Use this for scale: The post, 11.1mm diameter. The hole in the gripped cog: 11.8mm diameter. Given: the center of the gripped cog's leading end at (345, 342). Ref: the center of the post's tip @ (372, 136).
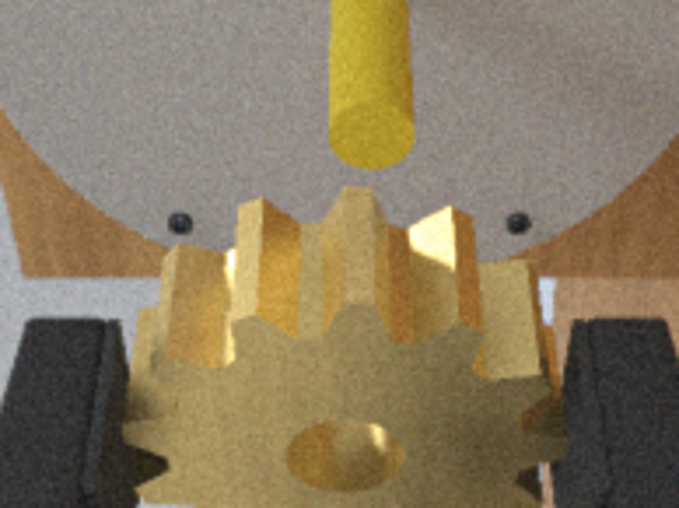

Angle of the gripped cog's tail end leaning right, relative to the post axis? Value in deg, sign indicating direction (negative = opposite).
-0.1

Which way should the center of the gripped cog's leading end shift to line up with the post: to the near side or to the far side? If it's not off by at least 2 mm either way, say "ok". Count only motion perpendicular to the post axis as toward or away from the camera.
Far side

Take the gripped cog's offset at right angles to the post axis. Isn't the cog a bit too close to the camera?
Yes

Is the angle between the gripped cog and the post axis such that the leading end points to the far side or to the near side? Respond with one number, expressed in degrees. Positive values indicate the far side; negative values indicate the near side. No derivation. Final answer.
0.0

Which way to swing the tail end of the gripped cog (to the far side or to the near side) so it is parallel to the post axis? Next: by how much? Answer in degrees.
0.0°

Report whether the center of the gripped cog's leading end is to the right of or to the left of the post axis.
Left

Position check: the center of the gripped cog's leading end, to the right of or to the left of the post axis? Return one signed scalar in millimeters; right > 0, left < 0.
-3
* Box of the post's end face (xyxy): [329, 102, 415, 169]
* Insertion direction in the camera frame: [0.00, -0.74, 0.68]
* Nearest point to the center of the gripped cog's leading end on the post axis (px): (376, 366)
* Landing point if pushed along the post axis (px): (345, 112)
